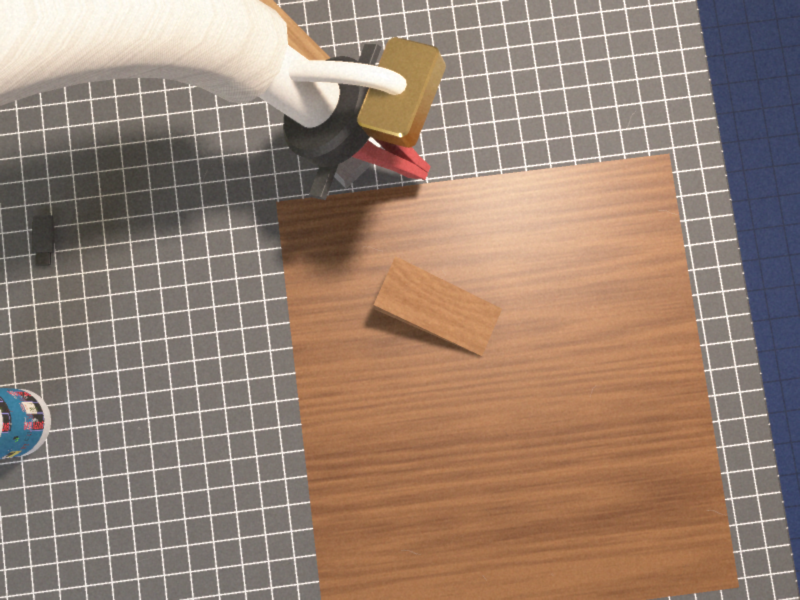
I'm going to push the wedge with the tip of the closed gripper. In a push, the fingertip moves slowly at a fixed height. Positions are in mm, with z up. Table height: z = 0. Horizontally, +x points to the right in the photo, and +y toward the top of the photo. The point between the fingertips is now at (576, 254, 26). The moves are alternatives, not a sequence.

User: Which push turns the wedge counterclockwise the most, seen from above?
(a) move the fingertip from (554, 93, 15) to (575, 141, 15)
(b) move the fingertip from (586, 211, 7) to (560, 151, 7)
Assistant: (b)

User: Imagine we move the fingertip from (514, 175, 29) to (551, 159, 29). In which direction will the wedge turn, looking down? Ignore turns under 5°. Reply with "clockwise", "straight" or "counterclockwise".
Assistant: straight

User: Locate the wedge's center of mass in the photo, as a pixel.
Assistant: (423, 301)

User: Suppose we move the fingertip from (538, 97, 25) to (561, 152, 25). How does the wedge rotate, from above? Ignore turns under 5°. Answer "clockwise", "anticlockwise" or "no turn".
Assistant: clockwise

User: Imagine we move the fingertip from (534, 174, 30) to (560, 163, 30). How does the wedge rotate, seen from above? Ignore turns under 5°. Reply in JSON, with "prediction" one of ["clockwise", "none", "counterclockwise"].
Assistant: {"prediction": "none"}

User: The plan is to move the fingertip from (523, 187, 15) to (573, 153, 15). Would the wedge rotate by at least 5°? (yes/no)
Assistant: no

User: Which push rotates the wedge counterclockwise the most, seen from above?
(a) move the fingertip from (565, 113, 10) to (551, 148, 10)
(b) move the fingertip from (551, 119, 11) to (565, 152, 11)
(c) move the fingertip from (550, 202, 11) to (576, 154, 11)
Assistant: (c)
